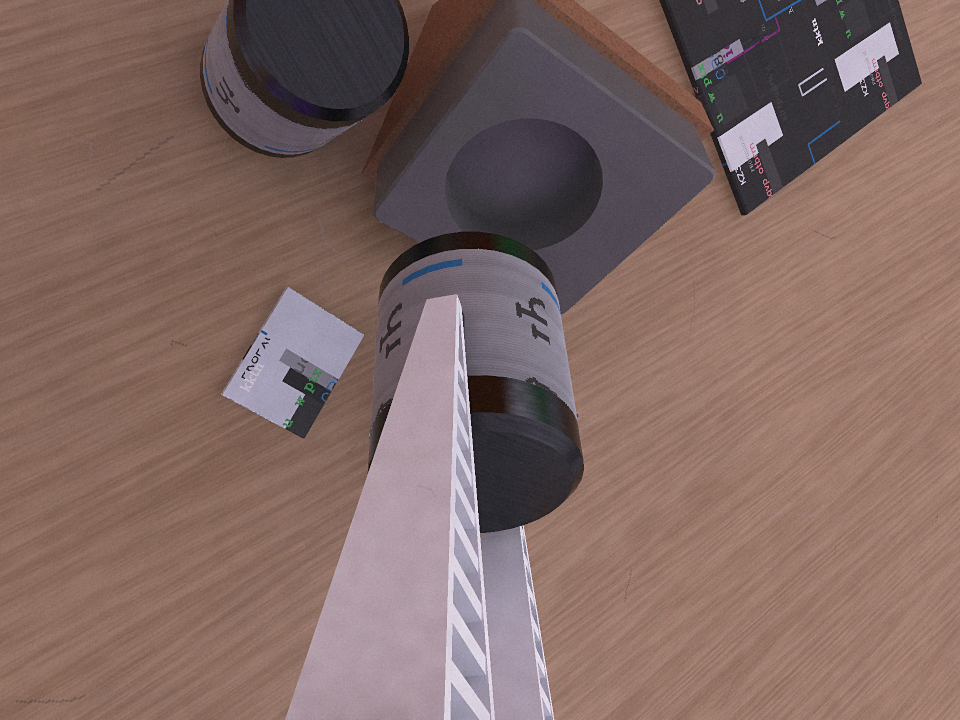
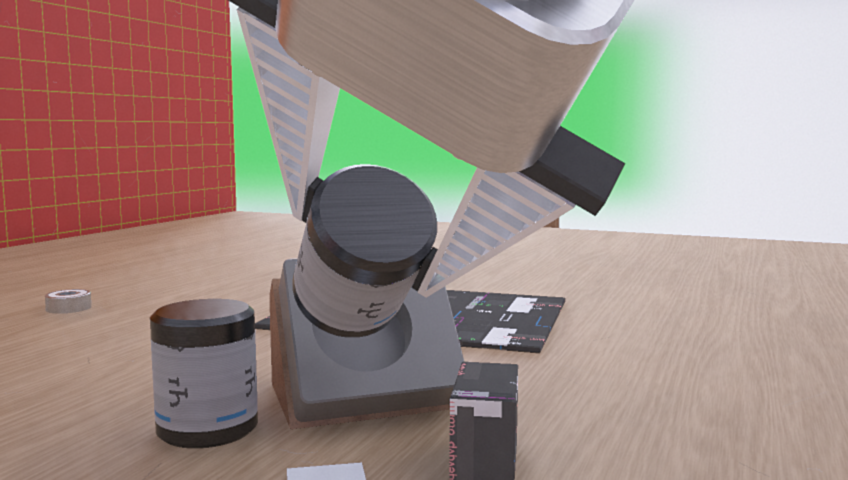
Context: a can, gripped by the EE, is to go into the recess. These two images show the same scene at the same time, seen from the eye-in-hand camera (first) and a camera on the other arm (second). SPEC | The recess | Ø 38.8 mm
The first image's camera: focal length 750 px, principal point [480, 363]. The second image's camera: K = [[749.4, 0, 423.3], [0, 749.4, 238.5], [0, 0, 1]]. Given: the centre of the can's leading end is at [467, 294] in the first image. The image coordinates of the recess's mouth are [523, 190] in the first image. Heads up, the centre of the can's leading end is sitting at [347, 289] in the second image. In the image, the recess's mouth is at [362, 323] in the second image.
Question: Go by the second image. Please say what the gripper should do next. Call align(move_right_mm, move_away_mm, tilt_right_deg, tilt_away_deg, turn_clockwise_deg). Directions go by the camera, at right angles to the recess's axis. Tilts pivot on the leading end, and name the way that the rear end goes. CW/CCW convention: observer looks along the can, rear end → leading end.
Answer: align(9.4, 11.9, -1, 0, 0)
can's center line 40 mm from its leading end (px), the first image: [475, 457]
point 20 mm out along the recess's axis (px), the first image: [530, 242]
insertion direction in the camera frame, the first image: [-0.04, -0.75, 0.67]
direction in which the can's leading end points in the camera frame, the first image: [-0.04, -0.76, 0.65]
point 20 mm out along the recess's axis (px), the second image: [372, 299]
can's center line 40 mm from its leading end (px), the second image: [372, 223]
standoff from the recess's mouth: 40.2 mm
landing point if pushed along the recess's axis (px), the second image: [329, 341]
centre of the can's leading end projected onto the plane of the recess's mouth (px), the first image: [463, 180]
